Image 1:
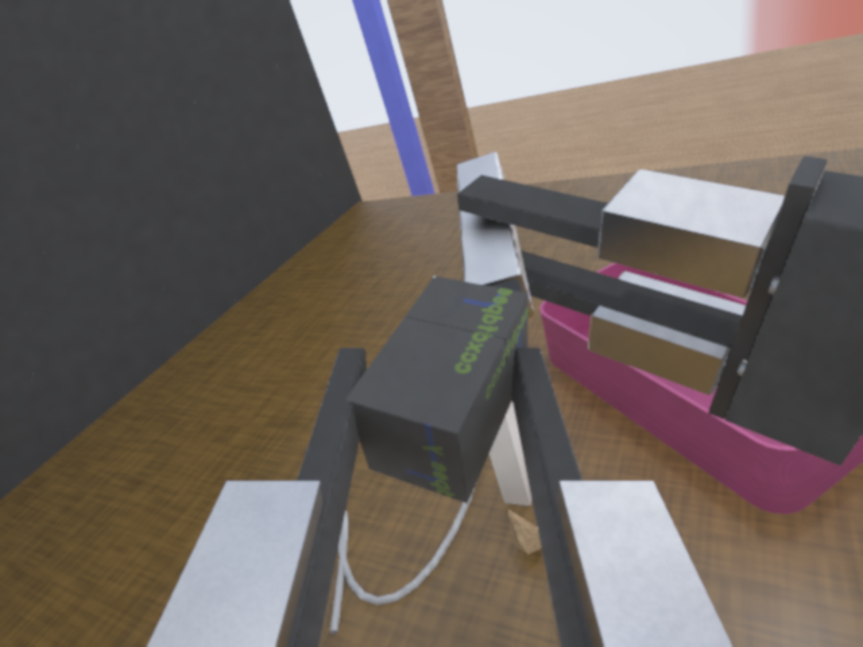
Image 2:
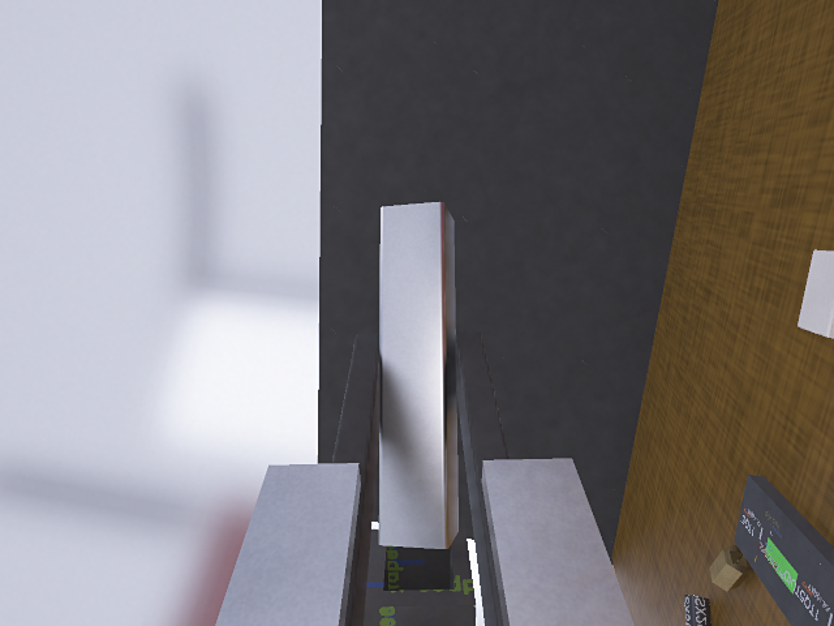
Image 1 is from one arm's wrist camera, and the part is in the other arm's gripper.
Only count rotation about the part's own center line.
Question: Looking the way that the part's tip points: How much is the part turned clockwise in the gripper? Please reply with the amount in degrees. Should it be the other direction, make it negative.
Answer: 13

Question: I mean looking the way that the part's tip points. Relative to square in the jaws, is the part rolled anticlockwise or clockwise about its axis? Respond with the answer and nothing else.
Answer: clockwise

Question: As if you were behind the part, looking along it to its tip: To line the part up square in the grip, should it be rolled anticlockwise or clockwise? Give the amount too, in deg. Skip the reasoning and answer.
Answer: anticlockwise, 13°
